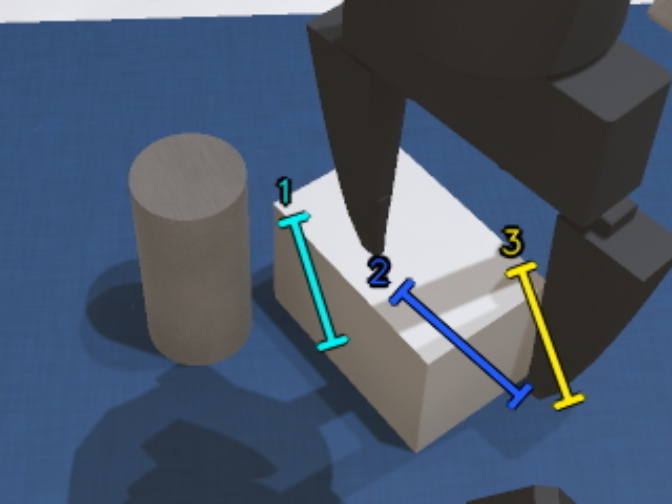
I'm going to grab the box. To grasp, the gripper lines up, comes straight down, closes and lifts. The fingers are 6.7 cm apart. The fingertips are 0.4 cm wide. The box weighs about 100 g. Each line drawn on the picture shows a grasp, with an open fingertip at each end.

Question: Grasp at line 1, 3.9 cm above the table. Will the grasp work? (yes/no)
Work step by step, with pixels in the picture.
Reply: Open fingertips: (293, 219) and (332, 343)
Way in: clear.
The fingers overlap it by 2.6 cm from their tips.
They meet a corner or a slope.
That's too steep for friction to hold.
Answer: no
